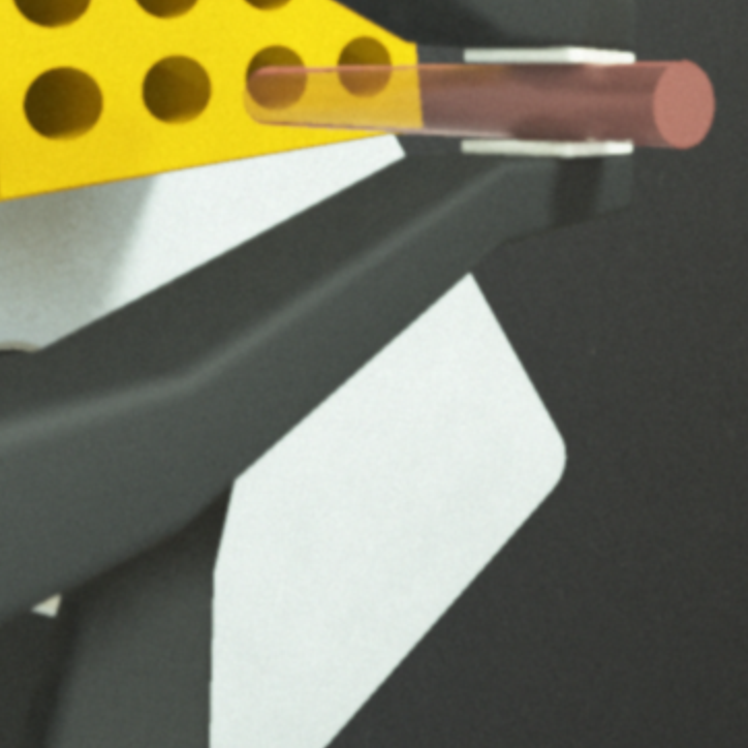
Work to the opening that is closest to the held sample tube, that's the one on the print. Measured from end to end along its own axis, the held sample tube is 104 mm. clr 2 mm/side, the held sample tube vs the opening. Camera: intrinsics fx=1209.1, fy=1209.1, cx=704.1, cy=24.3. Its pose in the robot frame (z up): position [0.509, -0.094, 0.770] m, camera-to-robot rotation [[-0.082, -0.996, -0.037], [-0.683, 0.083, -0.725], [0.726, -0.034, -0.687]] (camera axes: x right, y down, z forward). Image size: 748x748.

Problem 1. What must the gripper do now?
It's lined up and straight, so slide it straight in.
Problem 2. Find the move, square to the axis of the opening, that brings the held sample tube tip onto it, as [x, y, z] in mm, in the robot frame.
[0.9, -0.9, 0.0]
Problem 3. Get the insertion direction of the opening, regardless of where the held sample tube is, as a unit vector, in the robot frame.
[0.00, 0.00, -1.00]
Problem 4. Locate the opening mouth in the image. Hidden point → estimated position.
(177, 89)
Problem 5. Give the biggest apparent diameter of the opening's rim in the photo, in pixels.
72 px
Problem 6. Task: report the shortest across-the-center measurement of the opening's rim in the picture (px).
69 px
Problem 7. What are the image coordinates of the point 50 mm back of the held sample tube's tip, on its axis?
(426, 99)
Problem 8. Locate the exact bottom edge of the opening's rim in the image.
(175, 125)
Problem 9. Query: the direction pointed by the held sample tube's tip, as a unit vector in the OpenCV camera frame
[-0.73, 0.03, 0.69]
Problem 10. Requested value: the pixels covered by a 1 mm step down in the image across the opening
5.0
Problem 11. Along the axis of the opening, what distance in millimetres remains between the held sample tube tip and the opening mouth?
40.0 mm
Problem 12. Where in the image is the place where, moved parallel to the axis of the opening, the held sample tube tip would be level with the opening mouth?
(173, 95)
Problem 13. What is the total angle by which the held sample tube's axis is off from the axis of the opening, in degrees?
0°
